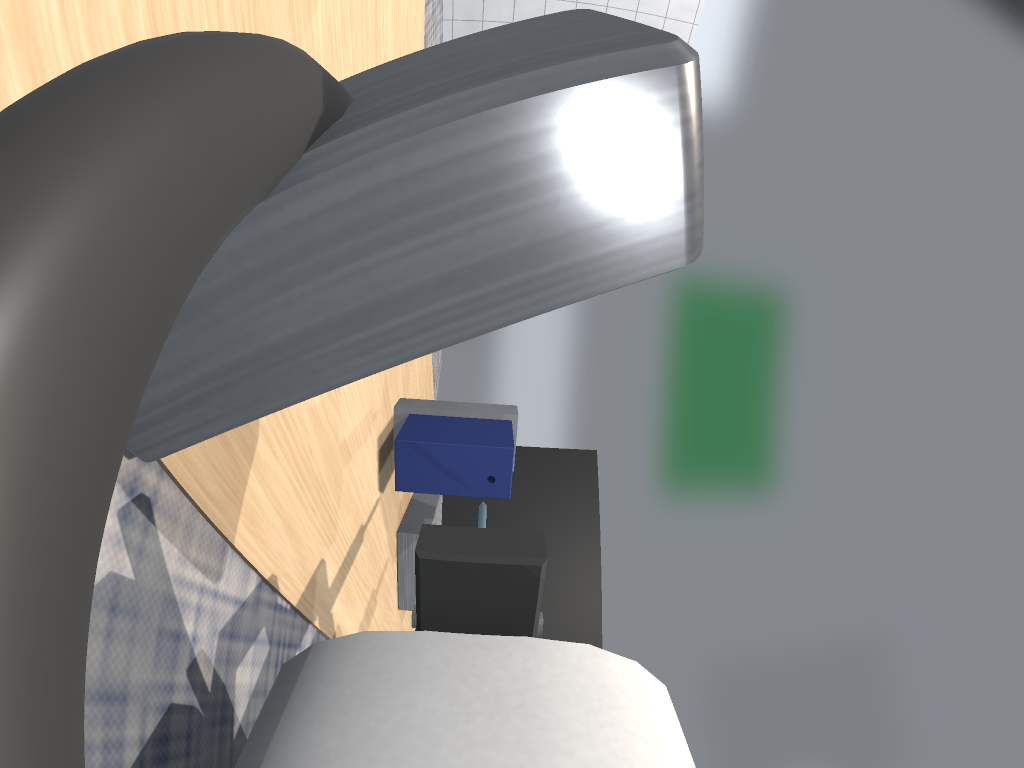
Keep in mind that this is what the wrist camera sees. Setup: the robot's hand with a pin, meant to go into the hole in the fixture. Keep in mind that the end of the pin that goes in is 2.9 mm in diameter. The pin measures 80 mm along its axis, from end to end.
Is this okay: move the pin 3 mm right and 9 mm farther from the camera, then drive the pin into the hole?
Not yet. That move goes the wrong way. Shift the pin 3 mm right and 9 mm closer to the camera. Then slide it straight in.
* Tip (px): [483, 501]
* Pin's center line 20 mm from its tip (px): [481, 526]
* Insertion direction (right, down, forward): [-0.02, -0.24, 0.97]
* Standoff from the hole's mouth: 3 mm
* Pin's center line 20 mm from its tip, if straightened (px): [481, 527]
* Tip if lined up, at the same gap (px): [491, 482]
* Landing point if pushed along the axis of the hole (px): [483, 498]
